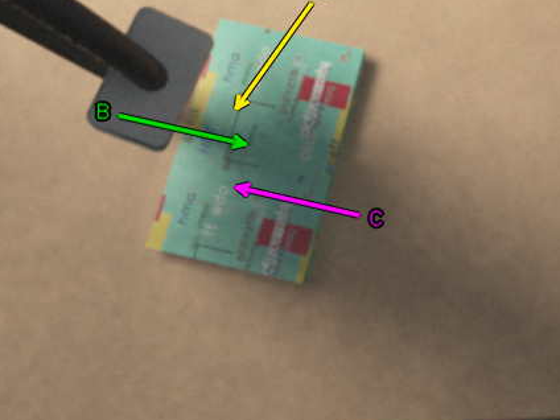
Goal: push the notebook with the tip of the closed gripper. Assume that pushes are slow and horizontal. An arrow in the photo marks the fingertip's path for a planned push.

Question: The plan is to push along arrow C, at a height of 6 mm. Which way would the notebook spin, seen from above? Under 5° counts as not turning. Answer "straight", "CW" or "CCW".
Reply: CW

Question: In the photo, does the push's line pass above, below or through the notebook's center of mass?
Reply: Below it

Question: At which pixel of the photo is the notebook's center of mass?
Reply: [261, 146]

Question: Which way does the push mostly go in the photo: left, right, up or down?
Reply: left
